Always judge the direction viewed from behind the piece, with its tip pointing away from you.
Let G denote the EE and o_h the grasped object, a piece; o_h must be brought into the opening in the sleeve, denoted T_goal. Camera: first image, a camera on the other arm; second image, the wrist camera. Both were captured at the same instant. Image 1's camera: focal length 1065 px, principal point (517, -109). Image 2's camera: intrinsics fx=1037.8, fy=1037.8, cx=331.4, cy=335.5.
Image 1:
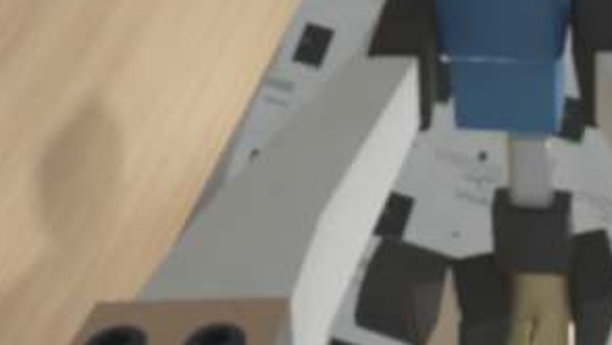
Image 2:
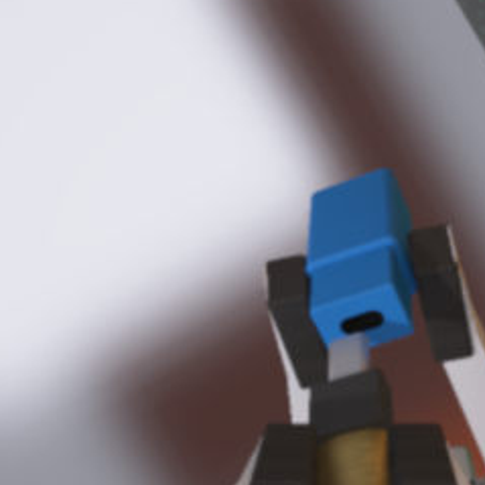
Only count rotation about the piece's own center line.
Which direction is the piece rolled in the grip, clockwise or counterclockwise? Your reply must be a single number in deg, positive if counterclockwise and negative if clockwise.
21
